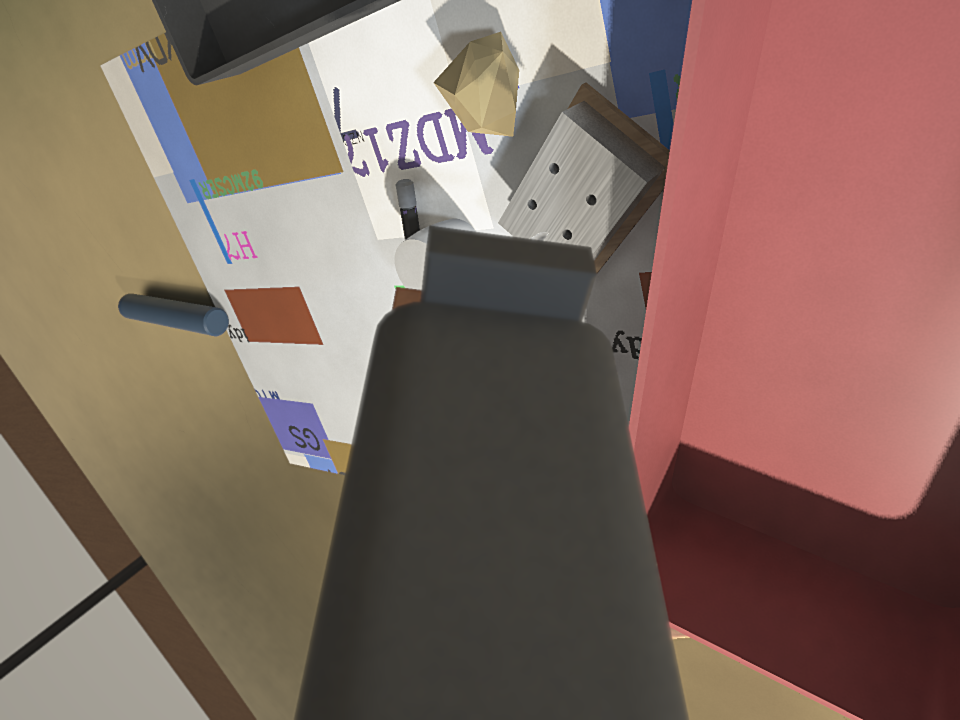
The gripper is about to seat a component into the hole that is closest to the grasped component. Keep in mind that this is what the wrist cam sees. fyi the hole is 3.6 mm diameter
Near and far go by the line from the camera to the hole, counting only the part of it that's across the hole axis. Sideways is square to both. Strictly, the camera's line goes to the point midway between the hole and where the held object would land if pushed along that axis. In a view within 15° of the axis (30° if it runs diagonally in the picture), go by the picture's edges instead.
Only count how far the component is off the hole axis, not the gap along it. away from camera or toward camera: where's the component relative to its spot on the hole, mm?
away from camera, 3.0 mm
